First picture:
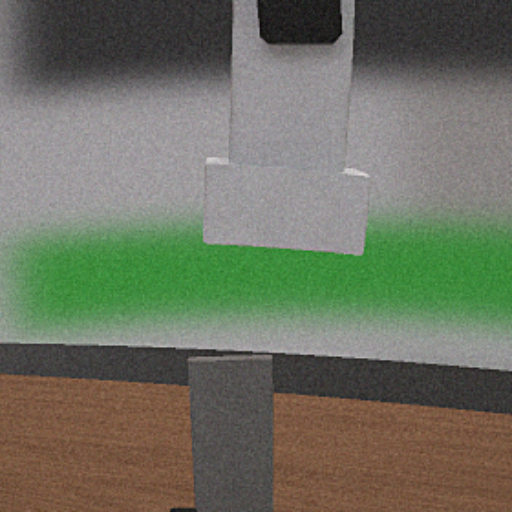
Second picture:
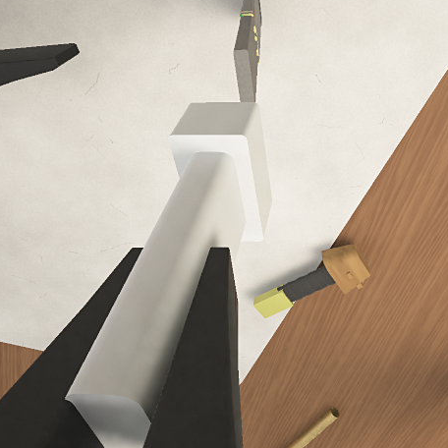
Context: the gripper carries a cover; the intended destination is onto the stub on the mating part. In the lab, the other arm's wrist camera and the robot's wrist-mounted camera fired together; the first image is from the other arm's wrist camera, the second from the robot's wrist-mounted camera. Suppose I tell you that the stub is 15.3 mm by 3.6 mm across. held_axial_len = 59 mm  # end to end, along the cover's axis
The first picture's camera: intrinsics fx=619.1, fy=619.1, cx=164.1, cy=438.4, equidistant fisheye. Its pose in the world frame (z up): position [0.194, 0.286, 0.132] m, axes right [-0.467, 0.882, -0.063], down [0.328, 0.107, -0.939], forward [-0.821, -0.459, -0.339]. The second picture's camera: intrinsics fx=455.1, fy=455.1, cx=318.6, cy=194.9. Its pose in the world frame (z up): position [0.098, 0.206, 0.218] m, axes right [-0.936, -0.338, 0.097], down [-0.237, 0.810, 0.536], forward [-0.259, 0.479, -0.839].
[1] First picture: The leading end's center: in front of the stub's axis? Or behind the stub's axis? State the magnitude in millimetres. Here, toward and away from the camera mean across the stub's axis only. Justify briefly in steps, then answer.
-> The first picture: leading end at (280, 240), stub at (229, 358)
The second picture: leading end at (233, 156), stub at (244, 81)
Let g be the gap along the axis, d the offset away from the first picture's camera, and s the offset to the right in the first picture
s ≈ 9.6 mm
In the first picture it looks 20.0 mm out along the axis: 0.98 g + 0.22 d - 0.01 s = 20.0
In the second picture it looks -0.3 mm across the axis (right is positive): 0.98 d + 0.21 s = -0.3
Solving: g = 21.0 mm, d = -2.4 mm
Final answer: 2.4 mm in front
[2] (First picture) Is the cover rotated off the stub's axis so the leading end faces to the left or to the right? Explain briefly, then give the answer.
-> Leading end at (280, 240)
30 mm back along its center line: (291, 65)
If it were straight, that would be at (271, 69)
The difference has a component of 18.6 px to the right
At about 6.06 px/mm, that's 18.6 / 6.06 = 3.1 mm
Its back end leans asin(3.1 / 30) = 6° that way, so its leading end points to the left
Final answer: Left
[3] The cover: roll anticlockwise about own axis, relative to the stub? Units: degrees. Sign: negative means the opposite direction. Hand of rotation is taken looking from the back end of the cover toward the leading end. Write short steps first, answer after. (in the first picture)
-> Across its leading end, its midline runs from (203, 235) to (355, 246)
Matched to the stub, that would run from (203, 235) to (355, 246)
So it's rolled about 0°
Final answer: 0
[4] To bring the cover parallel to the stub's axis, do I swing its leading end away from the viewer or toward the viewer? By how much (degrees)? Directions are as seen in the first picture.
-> 10° toward
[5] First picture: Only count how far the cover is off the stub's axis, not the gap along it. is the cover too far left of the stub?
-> no
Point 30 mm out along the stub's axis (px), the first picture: (222, 190)
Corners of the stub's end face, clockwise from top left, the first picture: (188, 357), (271, 354), (272, 358), (187, 361)
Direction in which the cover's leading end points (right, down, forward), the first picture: [-0.02, 0.87, 0.50]
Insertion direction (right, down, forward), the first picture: [0.06, 0.94, 0.34]
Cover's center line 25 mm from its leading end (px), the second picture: (203, 234)
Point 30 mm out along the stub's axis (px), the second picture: (238, 132)
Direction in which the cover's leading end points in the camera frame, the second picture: [0.07, -0.62, 0.78]
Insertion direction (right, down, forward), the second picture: [-0.10, -0.54, 0.84]
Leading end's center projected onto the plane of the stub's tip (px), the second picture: (238, 118)
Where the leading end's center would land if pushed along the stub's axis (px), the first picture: (283, 359)
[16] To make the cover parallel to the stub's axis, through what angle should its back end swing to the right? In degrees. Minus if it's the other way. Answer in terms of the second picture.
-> 8
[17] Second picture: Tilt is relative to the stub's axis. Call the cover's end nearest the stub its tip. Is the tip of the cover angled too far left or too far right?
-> Too far right
